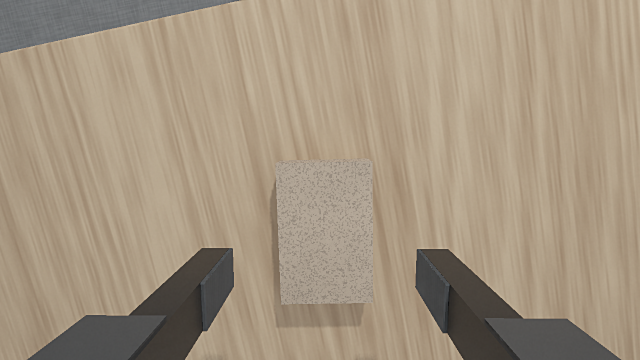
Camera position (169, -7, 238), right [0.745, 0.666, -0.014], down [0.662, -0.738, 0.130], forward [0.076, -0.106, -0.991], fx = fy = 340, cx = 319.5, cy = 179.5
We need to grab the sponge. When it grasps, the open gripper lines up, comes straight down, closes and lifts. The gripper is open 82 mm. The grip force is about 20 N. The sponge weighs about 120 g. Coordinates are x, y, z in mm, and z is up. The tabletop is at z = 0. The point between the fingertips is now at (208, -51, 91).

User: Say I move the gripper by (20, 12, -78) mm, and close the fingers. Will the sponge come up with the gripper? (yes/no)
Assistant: no

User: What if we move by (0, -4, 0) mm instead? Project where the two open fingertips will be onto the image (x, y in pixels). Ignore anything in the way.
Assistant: (228, 274) and (409, 275)

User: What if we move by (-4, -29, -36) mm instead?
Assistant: (211, 274) and (357, 275)

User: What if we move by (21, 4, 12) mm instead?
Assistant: (270, 302) and (465, 304)

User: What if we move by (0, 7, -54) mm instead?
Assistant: (264, 225) and (399, 225)

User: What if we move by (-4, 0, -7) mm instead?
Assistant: (230, 255) and (404, 256)

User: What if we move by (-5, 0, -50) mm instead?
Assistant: (249, 229) and (387, 230)

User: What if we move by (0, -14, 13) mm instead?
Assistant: (204, 303) and (400, 304)

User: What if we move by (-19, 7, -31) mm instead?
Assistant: (230, 212) and (384, 213)
